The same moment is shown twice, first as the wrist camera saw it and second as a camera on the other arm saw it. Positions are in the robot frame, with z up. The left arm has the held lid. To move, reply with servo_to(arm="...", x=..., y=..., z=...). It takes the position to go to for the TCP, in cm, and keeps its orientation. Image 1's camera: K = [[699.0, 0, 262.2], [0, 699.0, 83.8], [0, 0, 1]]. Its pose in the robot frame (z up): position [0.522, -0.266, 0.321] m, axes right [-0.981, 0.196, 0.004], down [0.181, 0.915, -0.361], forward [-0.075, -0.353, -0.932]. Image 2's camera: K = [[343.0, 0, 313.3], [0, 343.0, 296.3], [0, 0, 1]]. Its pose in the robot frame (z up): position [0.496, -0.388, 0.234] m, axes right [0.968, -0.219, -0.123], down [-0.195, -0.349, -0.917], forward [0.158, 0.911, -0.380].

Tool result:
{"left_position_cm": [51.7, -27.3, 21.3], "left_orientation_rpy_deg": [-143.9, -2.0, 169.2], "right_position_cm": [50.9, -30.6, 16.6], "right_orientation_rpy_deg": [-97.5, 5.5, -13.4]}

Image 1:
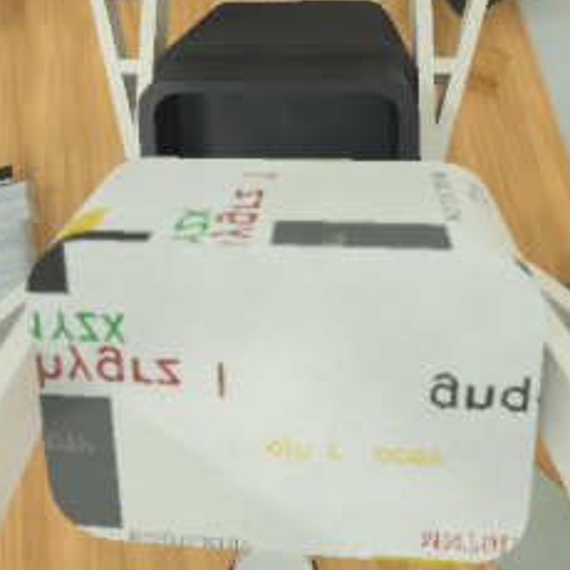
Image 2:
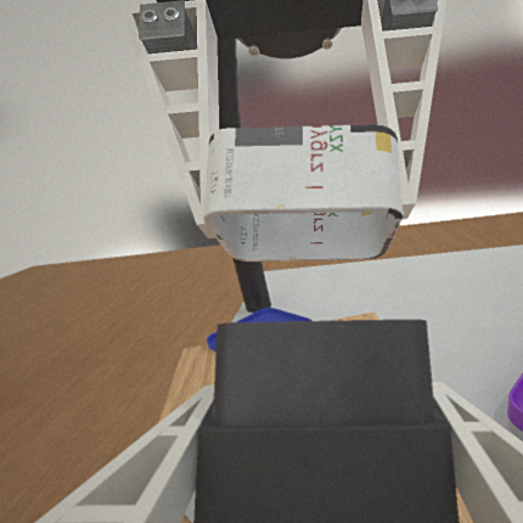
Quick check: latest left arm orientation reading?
[-143.9, -2.0, 169.2]
